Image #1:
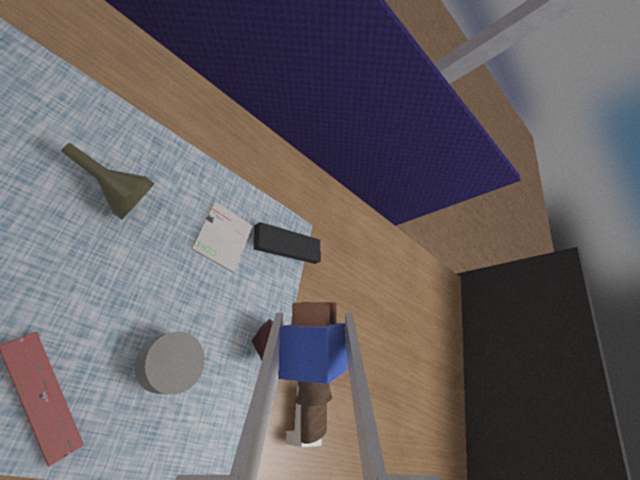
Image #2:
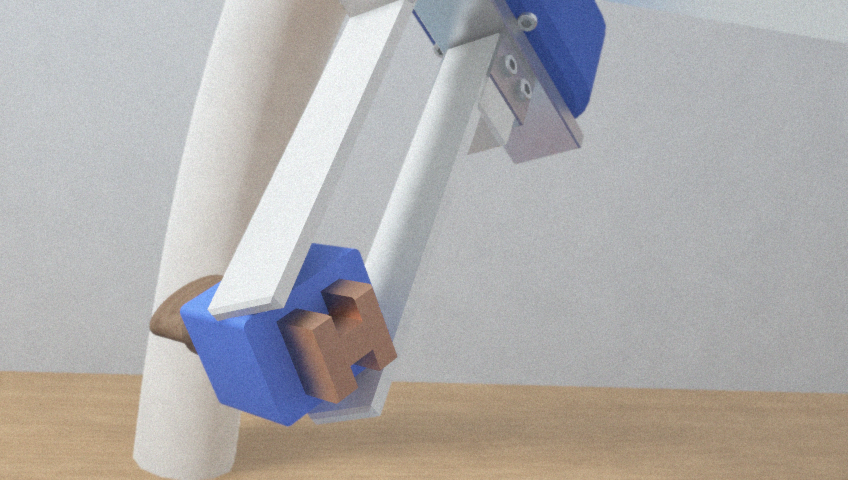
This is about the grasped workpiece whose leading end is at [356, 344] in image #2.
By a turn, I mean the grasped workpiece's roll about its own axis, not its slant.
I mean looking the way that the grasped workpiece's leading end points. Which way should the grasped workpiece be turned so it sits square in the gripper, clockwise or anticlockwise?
Clockwise
